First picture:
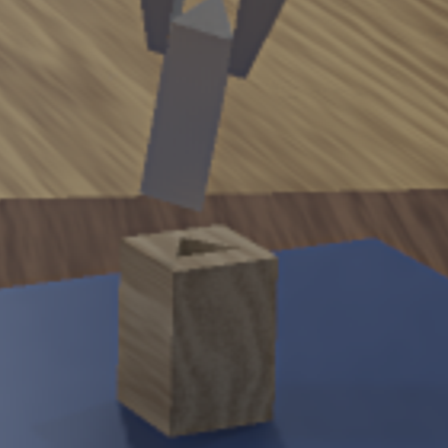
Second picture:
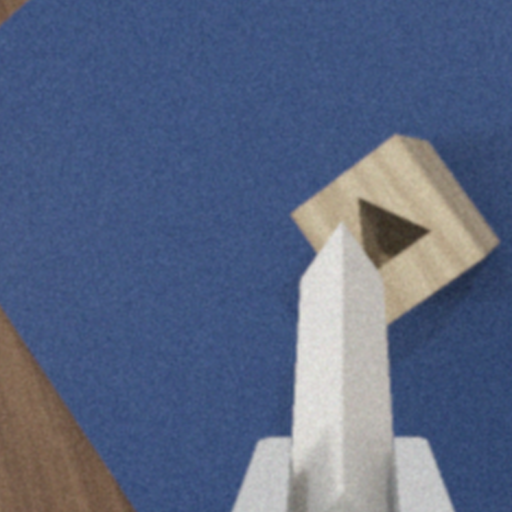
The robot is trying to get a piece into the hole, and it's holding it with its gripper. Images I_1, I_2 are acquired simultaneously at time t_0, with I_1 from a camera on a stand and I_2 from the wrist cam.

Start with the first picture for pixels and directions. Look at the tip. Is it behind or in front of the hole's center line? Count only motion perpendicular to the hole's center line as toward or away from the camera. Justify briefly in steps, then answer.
The first picture: tip at (176, 189), hole at (198, 247)
The second picture: tip at (342, 260), hole at (384, 235)
Let g be the gap along the axis, d the offset away from the first picture's camera, and s the offset to the right in the first picture
s ≈ -3.6 mm
In the first picture it looks 8.7 mm out along the axis: 0.96 g + 0.29 d = 8.7
In the second picture it looks 1.2 mm across the axis (down is positive): -0.99 d + 0.15 s = 1.2
Solving: g = 9.6 mm, d = -1.8 mm
Final answer: In front
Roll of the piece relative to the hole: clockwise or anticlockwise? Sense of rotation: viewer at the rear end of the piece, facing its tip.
Clockwise
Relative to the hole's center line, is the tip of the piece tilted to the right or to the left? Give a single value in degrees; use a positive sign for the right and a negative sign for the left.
-6
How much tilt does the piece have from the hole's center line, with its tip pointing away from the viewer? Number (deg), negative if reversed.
+34
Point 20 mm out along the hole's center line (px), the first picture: (201, 119)
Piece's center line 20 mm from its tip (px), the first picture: (192, 101)
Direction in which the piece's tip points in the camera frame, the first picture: [-0.20, 0.73, 0.65]
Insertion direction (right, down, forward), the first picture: [-0.04, 0.99, 0.13]
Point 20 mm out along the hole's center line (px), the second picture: (347, 247)
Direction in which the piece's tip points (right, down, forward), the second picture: [-0.01, -0.59, 0.81]
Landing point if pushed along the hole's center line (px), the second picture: (360, 253)
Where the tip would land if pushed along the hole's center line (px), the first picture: (174, 251)
